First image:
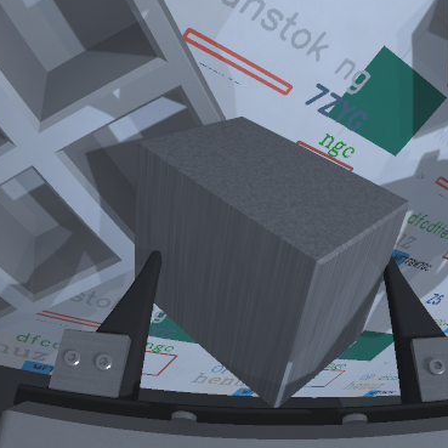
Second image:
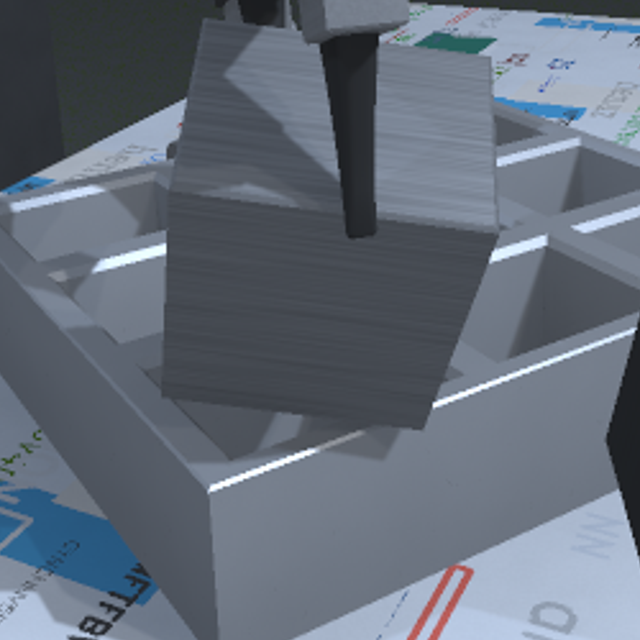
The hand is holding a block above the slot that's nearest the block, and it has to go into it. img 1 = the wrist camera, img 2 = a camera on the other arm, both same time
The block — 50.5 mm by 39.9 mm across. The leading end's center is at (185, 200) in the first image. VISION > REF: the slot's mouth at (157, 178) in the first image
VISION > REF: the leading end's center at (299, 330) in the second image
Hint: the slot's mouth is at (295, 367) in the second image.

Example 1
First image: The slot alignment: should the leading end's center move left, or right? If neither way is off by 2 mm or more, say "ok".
left
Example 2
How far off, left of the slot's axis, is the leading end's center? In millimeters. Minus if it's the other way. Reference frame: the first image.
-7
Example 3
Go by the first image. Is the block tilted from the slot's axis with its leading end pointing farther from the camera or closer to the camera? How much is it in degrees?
farther, 0.9 deg
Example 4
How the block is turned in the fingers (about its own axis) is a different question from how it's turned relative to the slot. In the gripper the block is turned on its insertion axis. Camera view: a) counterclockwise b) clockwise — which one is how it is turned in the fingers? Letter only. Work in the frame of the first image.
b
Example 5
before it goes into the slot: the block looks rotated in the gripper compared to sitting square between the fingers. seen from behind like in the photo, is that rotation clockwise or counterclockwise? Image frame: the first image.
clockwise
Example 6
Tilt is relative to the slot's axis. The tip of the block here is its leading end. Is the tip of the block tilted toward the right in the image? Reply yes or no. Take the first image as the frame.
no
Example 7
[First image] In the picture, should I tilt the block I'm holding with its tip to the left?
No
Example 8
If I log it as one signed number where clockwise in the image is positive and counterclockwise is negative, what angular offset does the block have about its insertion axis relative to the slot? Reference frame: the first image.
34.9°
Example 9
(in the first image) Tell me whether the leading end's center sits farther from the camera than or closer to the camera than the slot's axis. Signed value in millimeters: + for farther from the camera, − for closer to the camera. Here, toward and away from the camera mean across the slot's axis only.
1
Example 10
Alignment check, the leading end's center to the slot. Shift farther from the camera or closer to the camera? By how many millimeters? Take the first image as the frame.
closer, 1 mm
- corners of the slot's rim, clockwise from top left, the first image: (62, 154), (177, 92), (239, 198), (142, 246)
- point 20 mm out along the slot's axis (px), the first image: (166, 220)
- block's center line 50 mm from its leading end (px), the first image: (307, 285)
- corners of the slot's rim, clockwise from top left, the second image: (144, 362), (343, 300), (452, 373), (234, 452)
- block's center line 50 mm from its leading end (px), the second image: (332, 166)
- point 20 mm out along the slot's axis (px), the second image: (292, 283)
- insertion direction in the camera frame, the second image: [0.03, 0.93, 0.37]
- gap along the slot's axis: 13 mm
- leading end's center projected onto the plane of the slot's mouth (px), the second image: (301, 385)
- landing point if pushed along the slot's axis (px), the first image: (178, 174)
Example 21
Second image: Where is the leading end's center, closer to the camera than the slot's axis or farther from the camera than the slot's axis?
closer
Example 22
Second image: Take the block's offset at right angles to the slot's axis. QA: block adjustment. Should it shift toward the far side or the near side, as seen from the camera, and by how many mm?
Far side, 7 mm
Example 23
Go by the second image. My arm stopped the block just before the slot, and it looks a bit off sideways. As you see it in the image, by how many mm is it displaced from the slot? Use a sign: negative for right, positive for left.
-1 mm
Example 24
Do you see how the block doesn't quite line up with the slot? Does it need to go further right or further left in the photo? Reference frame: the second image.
It needs to go further left.
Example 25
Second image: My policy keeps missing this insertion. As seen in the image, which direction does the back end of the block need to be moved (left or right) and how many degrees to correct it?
Left, 7.3 degrees
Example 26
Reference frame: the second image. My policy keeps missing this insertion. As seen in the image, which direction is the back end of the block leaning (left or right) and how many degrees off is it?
Right, 7.3 degrees
